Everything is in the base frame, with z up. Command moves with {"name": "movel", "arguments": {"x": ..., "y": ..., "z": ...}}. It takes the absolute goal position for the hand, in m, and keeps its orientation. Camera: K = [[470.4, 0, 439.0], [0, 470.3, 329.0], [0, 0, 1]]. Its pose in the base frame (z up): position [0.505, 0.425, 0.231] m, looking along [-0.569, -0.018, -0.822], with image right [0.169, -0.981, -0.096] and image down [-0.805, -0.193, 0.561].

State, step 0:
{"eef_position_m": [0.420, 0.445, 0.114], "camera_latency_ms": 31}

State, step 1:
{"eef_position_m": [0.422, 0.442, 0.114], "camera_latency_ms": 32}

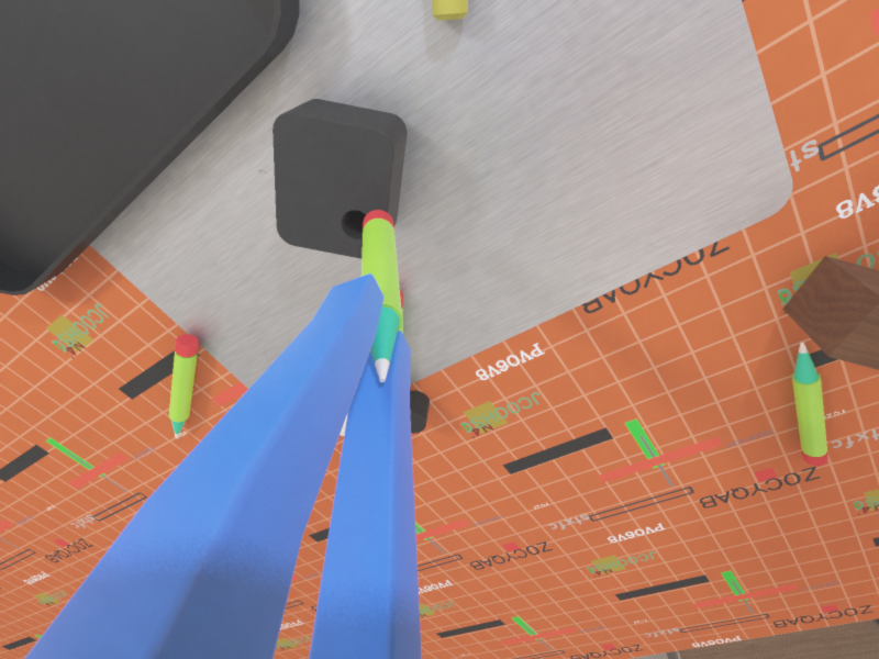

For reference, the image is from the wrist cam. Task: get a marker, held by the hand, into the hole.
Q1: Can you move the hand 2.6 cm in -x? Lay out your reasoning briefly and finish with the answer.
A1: Now at [0.422, 0.442, 0.114]
Move by [-0.026, 0.000, 0.000]
x: 0.422 - 0.026 = 0.396
y: 0.442 + 0.000 = 0.442
z: 0.114 + 0.000 = 0.114
=> {"name": "movel", "arguments": {"x": 0.396, "y": 0.442, "z": 0.114}}
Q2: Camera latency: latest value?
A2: 32 ms
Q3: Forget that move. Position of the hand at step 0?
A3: [0.420, 0.445, 0.114]
